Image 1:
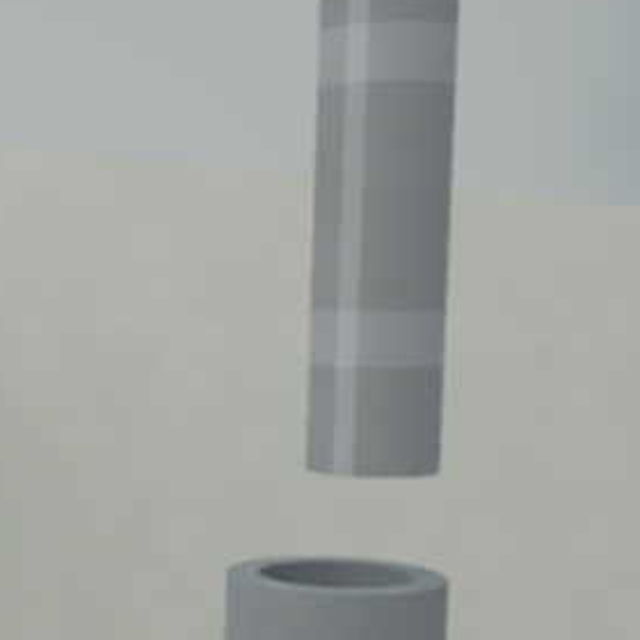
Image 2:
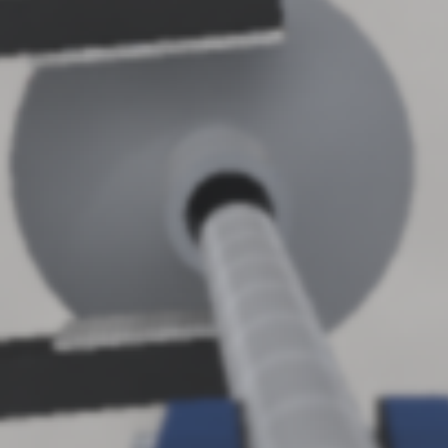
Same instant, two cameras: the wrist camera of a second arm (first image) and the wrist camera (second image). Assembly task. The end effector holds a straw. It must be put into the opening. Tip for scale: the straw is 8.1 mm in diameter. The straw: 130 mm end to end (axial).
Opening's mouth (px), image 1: (335, 574)
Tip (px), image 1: (371, 470)
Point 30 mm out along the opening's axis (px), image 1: (352, 83)
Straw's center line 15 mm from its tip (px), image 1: (380, 226)
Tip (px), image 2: (239, 243)
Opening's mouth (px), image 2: (229, 215)
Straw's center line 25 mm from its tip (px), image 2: (250, 277)
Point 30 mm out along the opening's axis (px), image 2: (242, 252)
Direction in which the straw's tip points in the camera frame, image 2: [-0.01, 0.06, 1.00]
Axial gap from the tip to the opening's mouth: 7 mm
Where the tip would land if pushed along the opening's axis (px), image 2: (236, 235)
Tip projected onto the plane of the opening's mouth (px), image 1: (368, 572)
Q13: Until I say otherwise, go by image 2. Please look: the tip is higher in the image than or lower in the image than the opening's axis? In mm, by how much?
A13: 2 mm lower
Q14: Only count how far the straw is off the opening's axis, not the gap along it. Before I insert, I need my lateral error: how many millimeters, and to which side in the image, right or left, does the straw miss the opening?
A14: 1 mm, right
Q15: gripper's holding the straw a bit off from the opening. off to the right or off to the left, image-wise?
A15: to the right
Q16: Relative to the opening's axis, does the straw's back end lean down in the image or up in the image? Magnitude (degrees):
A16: 0.1 degrees up
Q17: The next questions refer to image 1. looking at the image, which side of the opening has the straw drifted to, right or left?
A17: right
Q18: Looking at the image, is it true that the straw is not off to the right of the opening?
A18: No
